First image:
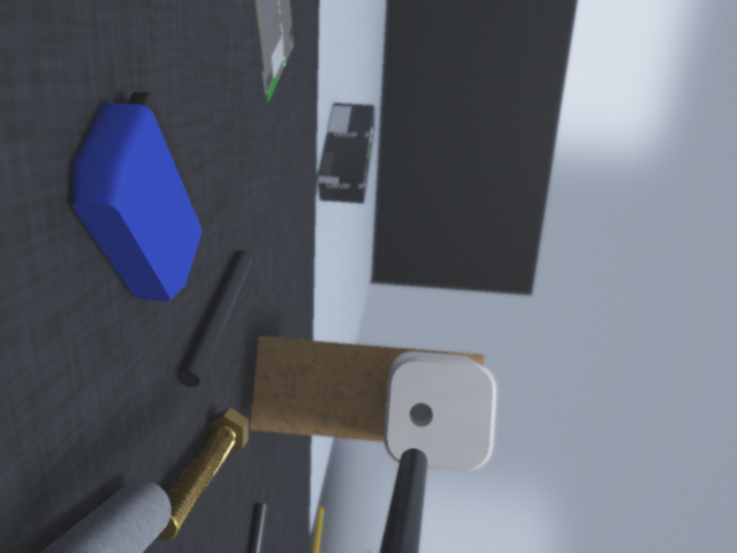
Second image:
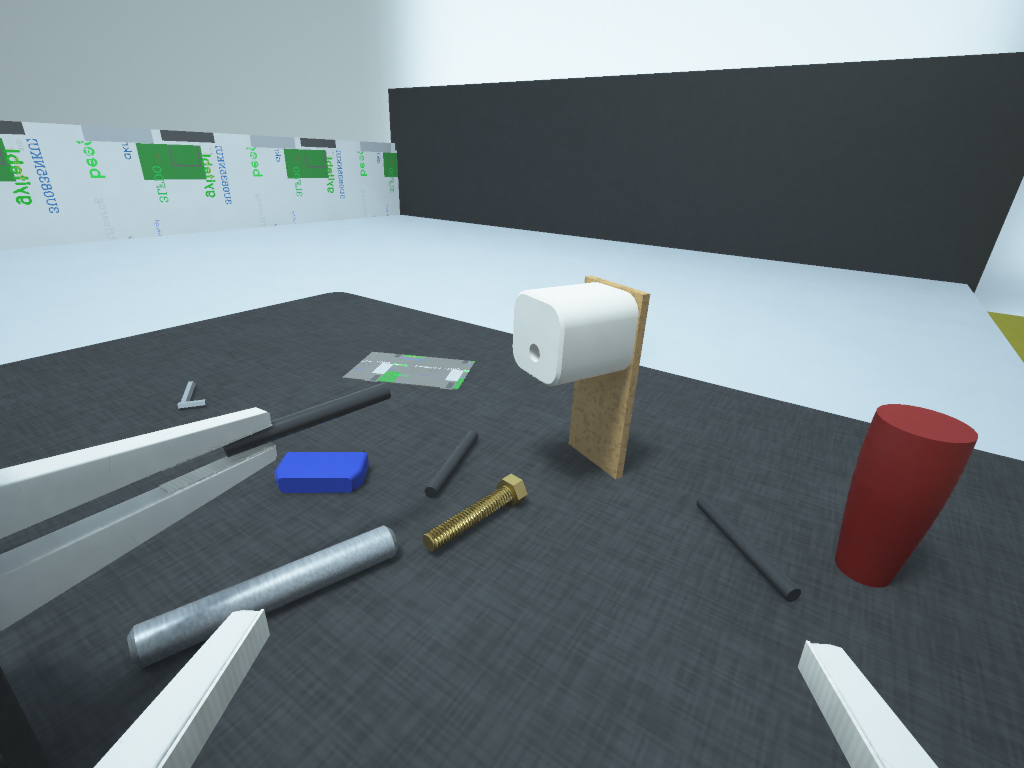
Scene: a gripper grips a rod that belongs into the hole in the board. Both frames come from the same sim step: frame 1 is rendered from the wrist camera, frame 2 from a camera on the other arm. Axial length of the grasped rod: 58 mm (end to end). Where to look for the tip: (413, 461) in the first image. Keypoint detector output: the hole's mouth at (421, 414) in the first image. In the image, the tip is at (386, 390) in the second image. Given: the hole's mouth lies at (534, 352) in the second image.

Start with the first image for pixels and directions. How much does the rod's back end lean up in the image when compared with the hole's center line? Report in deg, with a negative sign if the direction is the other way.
-8.8
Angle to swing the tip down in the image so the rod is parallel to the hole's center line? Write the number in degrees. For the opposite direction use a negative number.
+8.8
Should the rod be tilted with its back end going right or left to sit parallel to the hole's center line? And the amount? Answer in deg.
right, 5.0 deg
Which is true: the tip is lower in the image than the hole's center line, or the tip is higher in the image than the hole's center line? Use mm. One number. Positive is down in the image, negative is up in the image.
-0.1
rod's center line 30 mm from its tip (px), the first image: (403, 527)
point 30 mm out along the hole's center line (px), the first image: (424, 431)
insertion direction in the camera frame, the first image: [0.06, 0.08, 1.00]
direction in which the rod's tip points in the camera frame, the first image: [0.14, -0.08, 0.99]
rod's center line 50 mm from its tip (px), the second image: (249, 439)
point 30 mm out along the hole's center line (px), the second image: (474, 364)
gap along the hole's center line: 68.4 mm
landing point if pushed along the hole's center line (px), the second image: (534, 361)
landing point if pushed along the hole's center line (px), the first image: (409, 414)
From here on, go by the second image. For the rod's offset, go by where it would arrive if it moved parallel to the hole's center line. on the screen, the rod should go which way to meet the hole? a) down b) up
b
